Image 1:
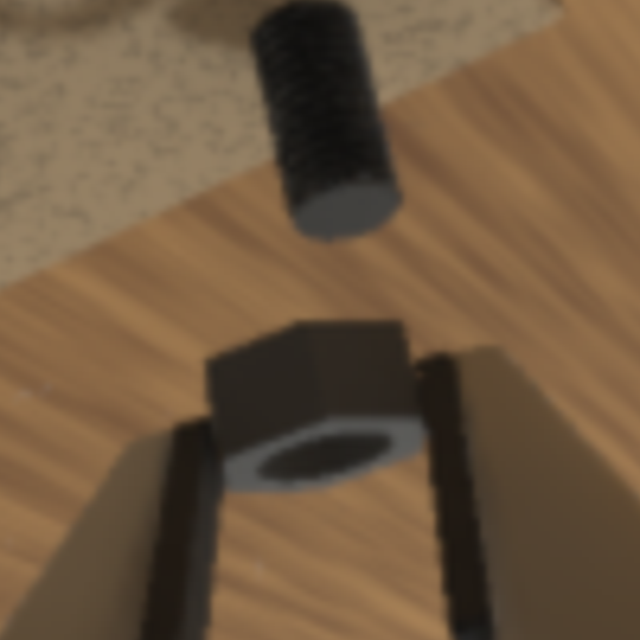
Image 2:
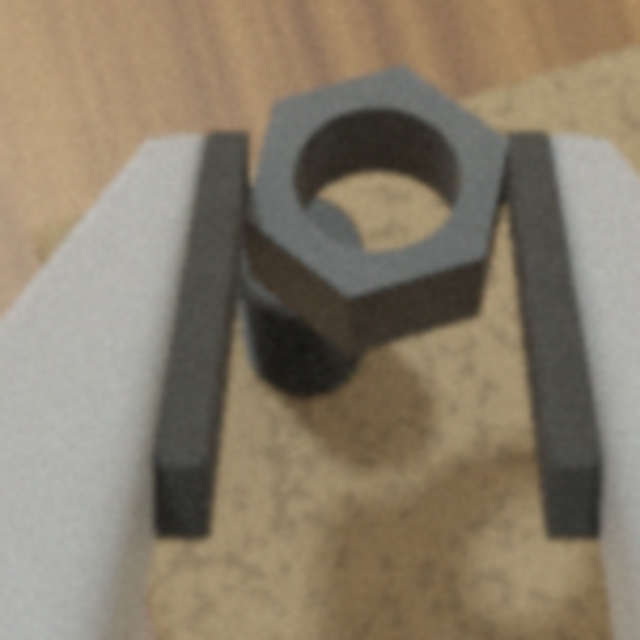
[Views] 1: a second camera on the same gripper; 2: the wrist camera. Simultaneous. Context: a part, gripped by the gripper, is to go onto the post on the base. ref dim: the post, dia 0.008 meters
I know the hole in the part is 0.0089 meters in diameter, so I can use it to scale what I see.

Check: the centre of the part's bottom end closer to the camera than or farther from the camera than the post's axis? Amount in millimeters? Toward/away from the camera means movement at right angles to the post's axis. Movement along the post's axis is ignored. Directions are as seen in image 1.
closer, 4 mm

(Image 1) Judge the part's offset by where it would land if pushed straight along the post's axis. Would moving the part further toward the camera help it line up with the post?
No

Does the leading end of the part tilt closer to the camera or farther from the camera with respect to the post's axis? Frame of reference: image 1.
closer

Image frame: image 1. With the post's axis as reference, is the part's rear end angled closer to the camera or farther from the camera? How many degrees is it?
farther, 7 degrees

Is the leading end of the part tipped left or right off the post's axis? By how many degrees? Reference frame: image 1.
left, 1 degree
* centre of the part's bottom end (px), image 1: (301, 357)
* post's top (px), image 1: (347, 214)
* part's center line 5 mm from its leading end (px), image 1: (319, 430)
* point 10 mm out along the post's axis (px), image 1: (377, 344)
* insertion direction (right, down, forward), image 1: [-0.20, -0.90, 0.40]
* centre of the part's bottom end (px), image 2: (377, 242)
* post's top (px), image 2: (299, 251)
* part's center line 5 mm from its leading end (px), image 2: (377, 195)
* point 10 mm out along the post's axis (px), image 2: (295, 180)
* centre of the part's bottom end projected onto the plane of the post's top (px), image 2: (377, 321)
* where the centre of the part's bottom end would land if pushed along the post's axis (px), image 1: (267, 201)
